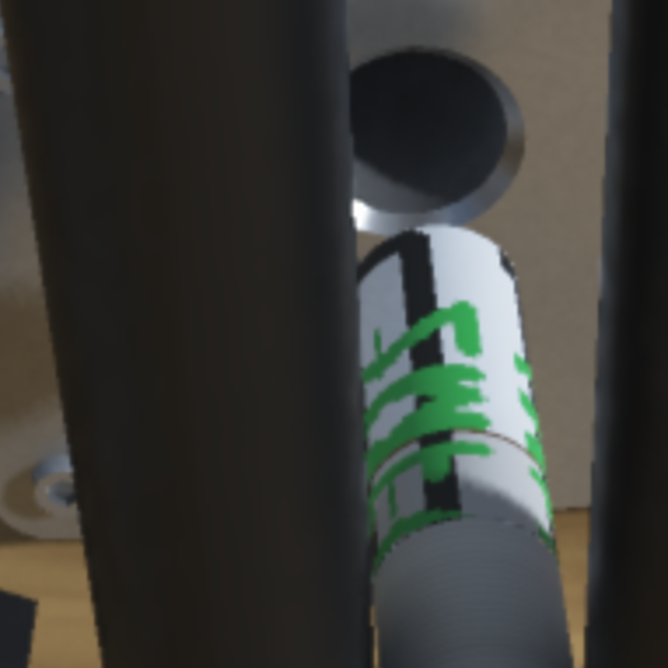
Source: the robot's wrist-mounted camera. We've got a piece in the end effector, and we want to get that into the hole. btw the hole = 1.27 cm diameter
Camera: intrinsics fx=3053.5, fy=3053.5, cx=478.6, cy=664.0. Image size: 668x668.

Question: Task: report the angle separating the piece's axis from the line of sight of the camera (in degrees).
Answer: 37
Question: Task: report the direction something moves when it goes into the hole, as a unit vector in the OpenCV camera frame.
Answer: [-0.09, -0.69, 0.71]
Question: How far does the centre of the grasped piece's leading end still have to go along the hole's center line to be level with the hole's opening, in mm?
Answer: 14.7 mm
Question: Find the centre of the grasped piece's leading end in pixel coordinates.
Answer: (432, 291)
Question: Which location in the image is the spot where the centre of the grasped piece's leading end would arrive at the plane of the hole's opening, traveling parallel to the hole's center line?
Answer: (415, 154)
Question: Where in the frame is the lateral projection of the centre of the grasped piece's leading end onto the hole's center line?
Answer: (428, 281)
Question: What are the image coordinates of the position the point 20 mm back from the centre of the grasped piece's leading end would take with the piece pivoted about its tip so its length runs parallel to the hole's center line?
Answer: (459, 503)
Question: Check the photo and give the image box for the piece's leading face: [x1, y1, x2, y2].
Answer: [351, 224, 513, 355]
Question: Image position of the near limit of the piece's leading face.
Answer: (424, 225)
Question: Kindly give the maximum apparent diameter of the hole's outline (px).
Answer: 194
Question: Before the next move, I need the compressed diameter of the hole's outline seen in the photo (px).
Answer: 161
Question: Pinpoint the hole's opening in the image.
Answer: (411, 144)
